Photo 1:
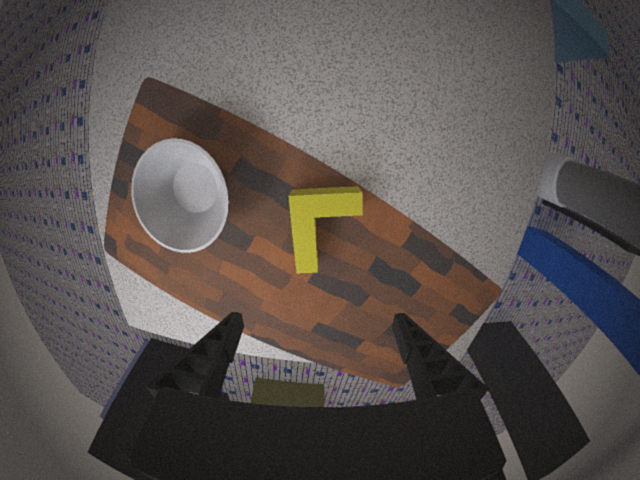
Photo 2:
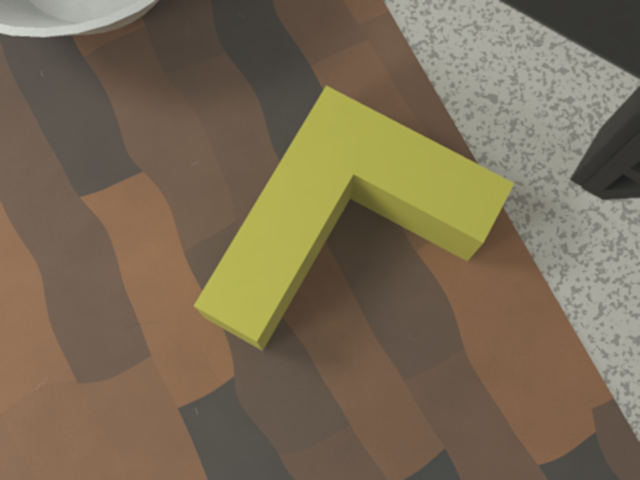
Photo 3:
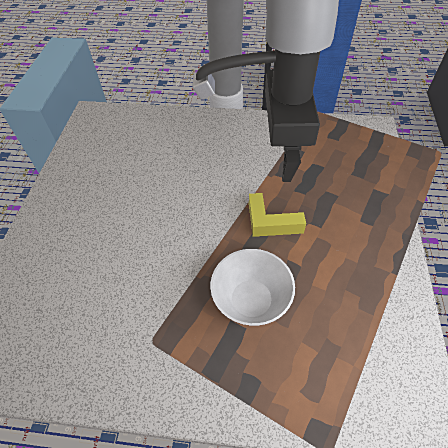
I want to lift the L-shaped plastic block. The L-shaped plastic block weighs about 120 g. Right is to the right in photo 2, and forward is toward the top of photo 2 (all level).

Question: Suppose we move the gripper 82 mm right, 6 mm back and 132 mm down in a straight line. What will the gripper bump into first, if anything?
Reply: Nothing
